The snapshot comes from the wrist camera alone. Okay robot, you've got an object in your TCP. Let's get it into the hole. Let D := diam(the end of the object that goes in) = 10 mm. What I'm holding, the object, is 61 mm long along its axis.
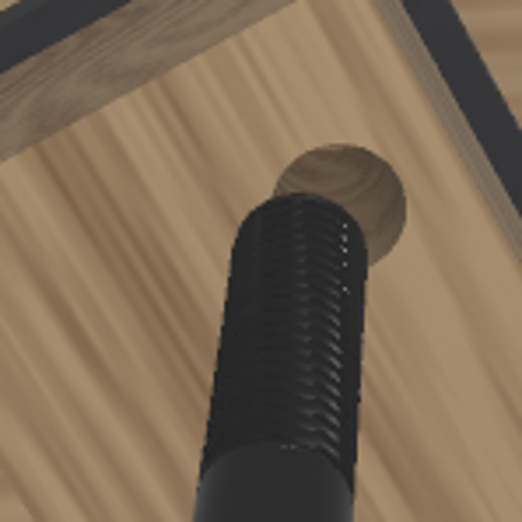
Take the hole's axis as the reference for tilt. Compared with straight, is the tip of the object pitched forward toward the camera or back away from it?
The tip is pitched forward toward the camera.

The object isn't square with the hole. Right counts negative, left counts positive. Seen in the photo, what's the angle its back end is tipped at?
5°

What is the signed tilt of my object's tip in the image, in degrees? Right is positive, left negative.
5°

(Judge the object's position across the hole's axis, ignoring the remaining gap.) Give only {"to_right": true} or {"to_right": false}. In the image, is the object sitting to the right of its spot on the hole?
{"to_right": false}

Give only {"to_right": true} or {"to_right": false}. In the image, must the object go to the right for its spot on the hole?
{"to_right": true}

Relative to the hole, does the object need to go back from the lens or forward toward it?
Back from the lens, 3.9 mm.

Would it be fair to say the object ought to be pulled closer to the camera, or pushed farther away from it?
pushed
